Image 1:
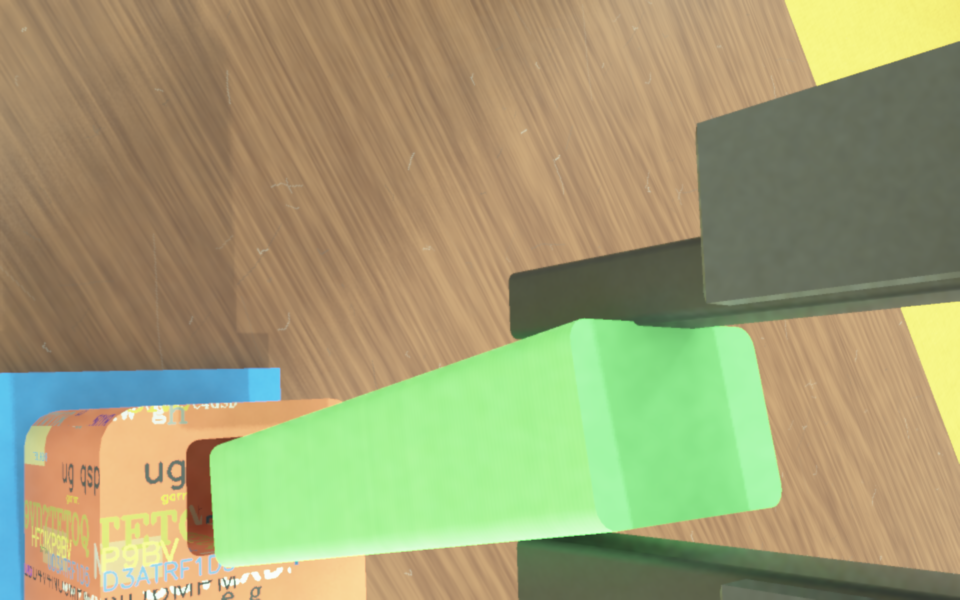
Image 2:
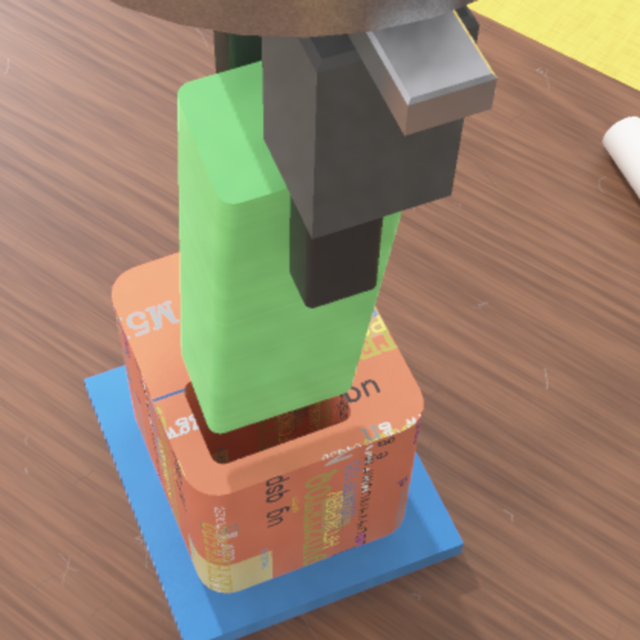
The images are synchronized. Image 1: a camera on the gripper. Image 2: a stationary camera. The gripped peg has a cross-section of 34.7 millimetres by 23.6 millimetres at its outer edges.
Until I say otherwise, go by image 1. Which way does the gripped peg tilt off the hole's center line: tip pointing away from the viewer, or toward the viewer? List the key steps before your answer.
Tip at (293, 498)
50 mm back along its center line: (434, 469)
If it were straight, that would be at (440, 517)
The difference has a component of 9.5 px toward the viewer
At about 4.89 px/mm, that's 9.5 / 4.89 = 1.9 mm
Its tail end leans asin(1.9 / 50) = 2° that way, so its tip points away from the viewer
So: away
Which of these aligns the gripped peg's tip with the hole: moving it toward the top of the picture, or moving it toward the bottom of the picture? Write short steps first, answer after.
Tip at (293, 498), hole at (264, 490)
Gap along the axis ≈ 13.9 mm
Pushed straight in, it lands at (262, 494)
Its miss has a component of 4.4 px toward the bottom of the picture
Scale that way ≈ 4.72 px/mm
Offset = 4.4 / 4.72 = 0.9 mm
So: up
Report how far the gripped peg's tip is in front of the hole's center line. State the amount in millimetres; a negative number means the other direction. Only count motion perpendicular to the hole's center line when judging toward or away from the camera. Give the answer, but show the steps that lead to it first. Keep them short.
Image 1: tip at (293, 498), hole at (264, 490)
Image 2: tip at (266, 367), hole at (266, 401)
Let g be the gap along the axis, d the offset away from image 1's camera, and s the offset downward in image 1
s ≈ 0.9 mm
In image 1 it looks 6.0 mm out along the axis: 0.45 g + 0.89 d = 6.0
In image 2 it looks 7.7 mm out along the axis: 0.5 g - 0.13 d + 0.86 s = 7.7
Solving: g = 13.8 mm, d = -0.2 mm
So: 0.2
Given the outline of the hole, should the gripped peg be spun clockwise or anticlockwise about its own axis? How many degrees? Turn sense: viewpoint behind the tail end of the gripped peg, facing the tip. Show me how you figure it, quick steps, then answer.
Across its tip, its midline runs from (289, 441) to (298, 557)
Matched to the hole, that would run from (287, 441) to (299, 557)
So it's rolled about 1° clockwise
So: anticlockwise, 1°
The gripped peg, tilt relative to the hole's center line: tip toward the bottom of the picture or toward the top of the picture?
down
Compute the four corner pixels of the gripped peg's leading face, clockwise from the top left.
(209, 444), (360, 437), (370, 547), (216, 568)
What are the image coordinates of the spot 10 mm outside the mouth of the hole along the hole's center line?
(286, 492)
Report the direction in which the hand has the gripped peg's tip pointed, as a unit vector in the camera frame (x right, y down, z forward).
[-0.61, 0.25, 0.75]
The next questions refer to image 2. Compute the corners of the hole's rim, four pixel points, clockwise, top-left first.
(180, 384), (315, 337), (355, 417), (215, 467)
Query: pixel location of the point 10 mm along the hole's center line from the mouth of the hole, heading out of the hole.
(266, 379)
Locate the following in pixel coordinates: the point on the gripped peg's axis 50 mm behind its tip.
(279, 265)
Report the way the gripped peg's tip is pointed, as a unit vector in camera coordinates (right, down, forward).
[-0.01, 0.39, 0.92]
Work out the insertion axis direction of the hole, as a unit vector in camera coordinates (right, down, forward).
[0.05, 0.52, 0.85]
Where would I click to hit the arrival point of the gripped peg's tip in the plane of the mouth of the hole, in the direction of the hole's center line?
(267, 397)
